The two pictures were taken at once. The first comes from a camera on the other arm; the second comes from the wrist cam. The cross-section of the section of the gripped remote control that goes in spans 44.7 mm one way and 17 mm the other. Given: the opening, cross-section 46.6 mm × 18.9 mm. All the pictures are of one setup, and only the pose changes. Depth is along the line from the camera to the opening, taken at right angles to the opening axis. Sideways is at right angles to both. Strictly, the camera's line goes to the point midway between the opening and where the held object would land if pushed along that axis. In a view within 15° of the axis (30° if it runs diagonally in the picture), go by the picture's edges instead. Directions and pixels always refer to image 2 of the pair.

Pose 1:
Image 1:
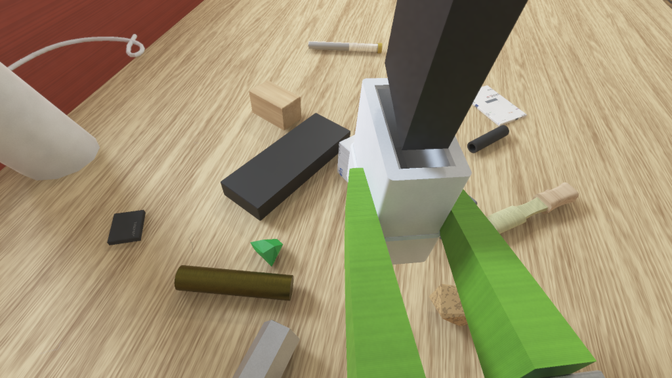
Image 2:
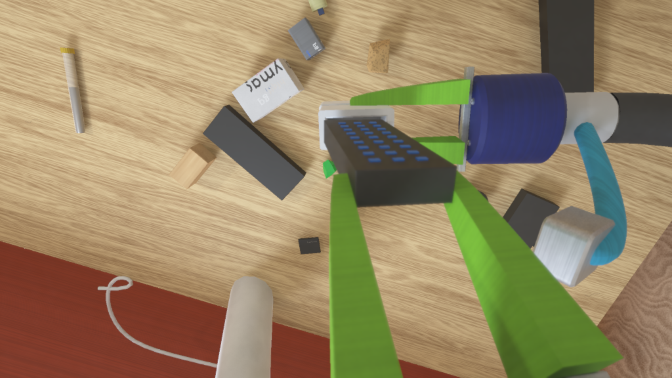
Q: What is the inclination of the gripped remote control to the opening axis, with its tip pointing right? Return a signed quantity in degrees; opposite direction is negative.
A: -8

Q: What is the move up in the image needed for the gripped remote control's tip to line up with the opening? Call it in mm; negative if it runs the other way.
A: -0.1

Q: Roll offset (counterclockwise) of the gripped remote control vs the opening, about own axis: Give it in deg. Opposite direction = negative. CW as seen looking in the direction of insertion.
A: -2
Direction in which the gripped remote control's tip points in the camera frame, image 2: [-0.14, -0.35, 0.93]

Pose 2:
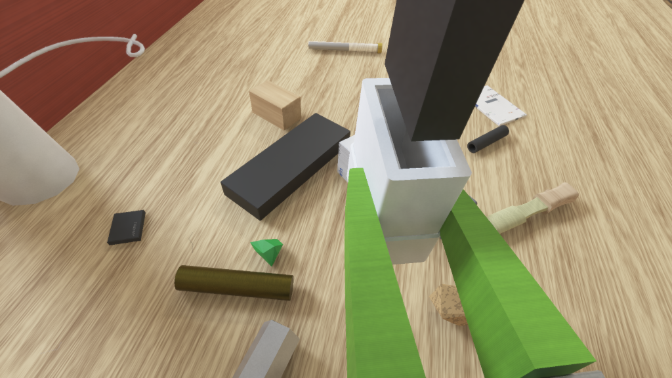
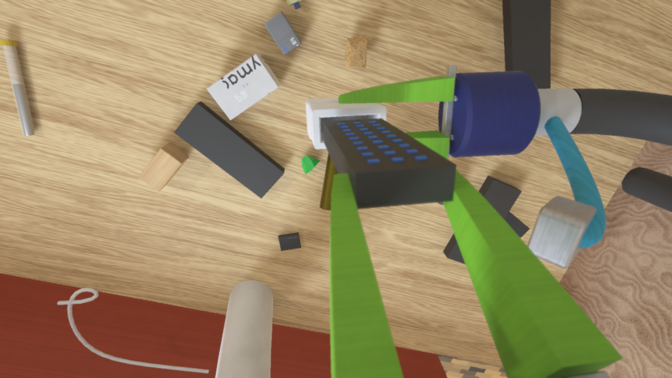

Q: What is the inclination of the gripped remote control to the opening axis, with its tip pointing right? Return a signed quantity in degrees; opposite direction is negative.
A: 0

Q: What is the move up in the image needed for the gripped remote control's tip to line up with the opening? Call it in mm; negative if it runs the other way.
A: 0.0

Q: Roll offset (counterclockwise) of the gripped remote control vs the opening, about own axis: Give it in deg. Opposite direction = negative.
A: 0
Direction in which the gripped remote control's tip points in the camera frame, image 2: [-0.14, -0.35, 0.93]

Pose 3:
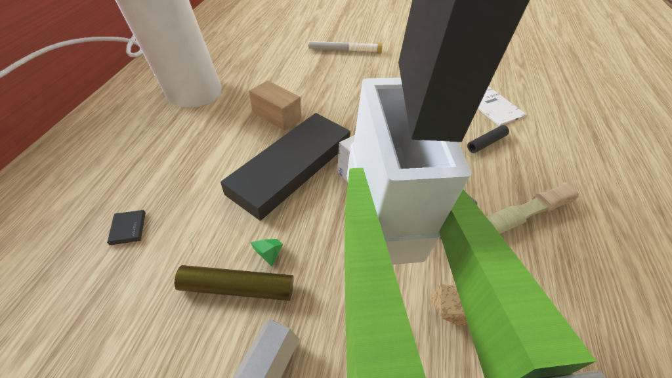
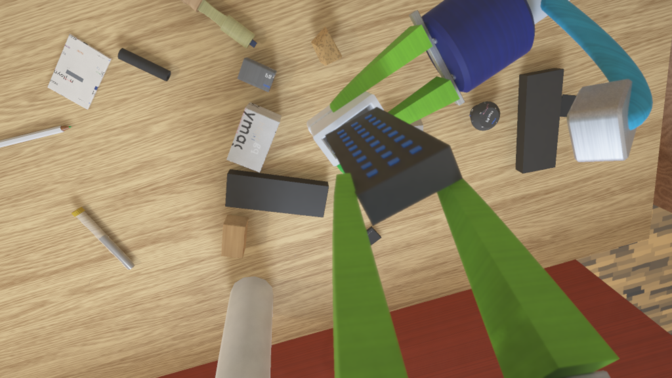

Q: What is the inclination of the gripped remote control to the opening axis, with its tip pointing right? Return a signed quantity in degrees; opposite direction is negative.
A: 0

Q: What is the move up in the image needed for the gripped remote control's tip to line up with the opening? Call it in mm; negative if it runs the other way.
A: -2.9

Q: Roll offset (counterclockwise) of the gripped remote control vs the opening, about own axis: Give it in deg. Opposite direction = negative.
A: -7
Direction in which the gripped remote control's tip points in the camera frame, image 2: [-0.14, -0.35, 0.93]

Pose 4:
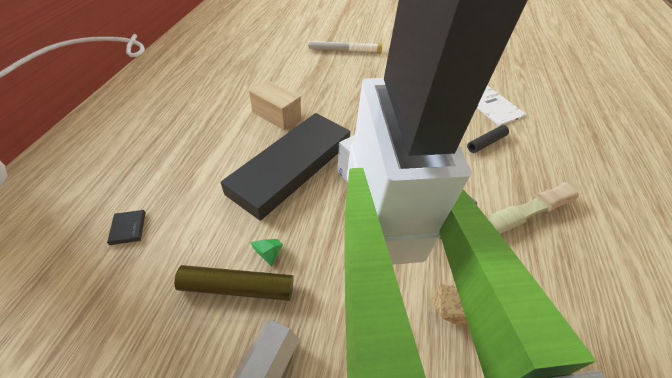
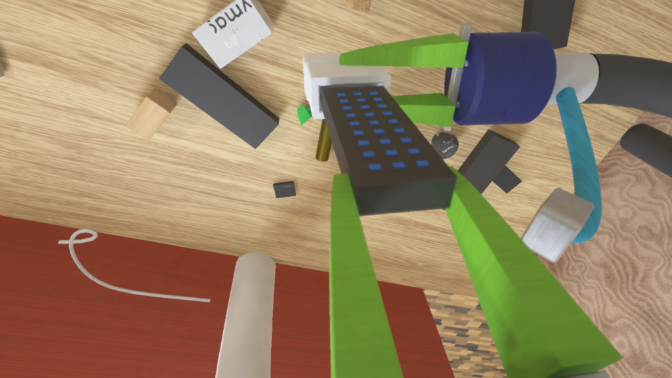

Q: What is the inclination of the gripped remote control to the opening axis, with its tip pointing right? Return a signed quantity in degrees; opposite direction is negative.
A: 0

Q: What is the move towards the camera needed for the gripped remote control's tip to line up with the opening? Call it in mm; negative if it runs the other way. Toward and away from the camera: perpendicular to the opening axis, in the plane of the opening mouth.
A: -0.7

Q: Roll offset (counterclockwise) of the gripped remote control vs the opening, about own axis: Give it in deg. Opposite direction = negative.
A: 0
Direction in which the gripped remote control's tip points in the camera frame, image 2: [-0.14, -0.56, 0.82]

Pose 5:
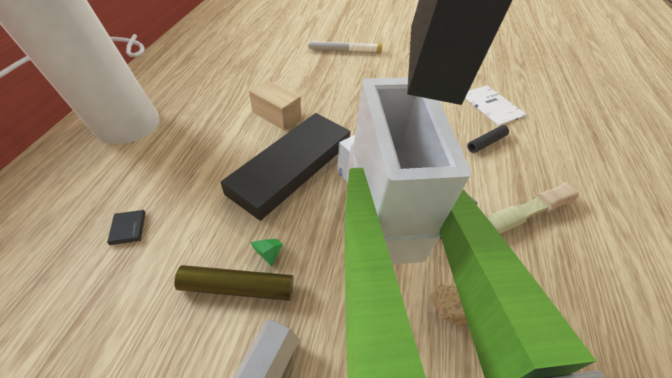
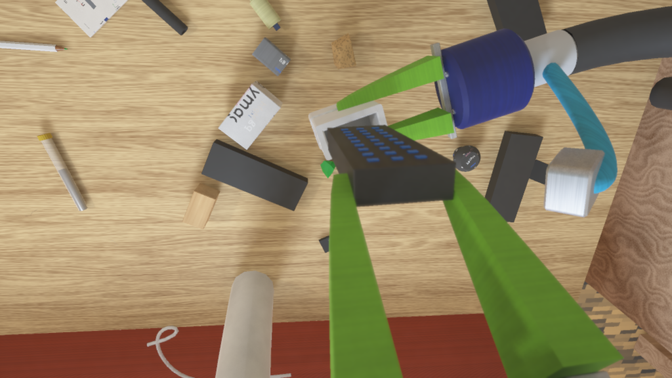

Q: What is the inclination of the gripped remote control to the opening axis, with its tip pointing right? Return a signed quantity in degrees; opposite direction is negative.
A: 2

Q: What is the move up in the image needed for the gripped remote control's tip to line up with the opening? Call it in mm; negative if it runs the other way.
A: -1.6

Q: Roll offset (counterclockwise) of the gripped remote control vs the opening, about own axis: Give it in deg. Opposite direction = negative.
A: -16
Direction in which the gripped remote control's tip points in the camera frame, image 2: [-0.11, -0.30, 0.95]
